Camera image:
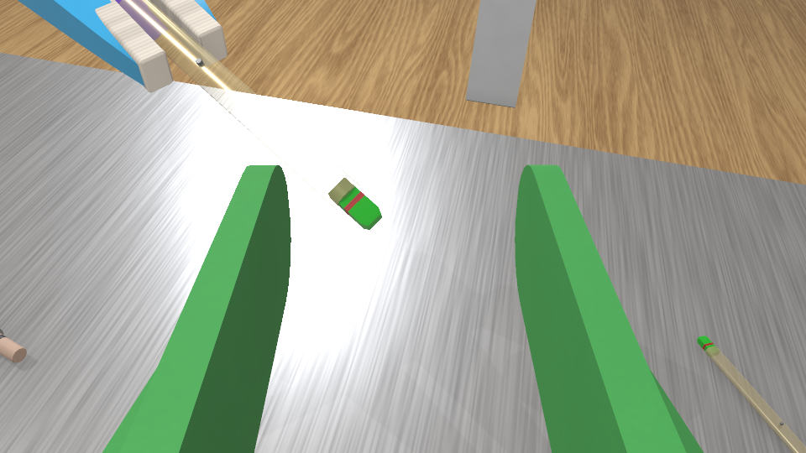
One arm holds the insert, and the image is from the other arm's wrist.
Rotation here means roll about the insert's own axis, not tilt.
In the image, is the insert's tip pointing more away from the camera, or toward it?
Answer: Toward
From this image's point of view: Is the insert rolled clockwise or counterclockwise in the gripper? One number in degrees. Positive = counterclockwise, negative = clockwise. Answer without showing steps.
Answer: 17
